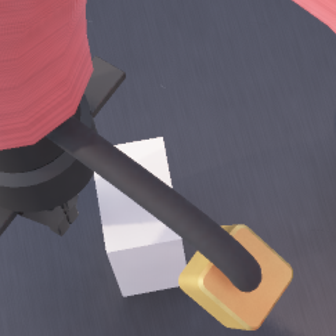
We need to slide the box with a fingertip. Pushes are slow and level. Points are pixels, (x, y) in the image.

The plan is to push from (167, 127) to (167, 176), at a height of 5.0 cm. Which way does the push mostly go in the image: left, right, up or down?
down

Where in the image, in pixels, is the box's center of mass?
(142, 219)

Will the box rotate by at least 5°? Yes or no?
Yes
